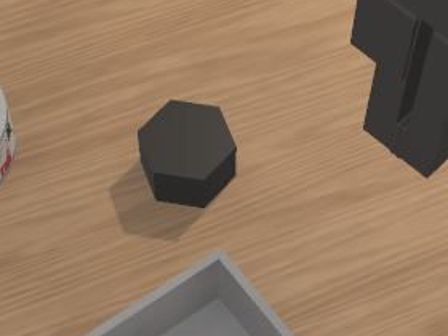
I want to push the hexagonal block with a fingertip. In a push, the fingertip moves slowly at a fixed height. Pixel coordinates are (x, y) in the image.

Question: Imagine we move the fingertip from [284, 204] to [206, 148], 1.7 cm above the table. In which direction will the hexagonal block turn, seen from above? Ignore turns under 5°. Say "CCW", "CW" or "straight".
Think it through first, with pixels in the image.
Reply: In the image, it goes mostly left.
The center of mass is at [187, 154].
The push's line passes above the center of mass.
Pushing left, above the center of mass, turns it counterclockwise.
Answer: CCW
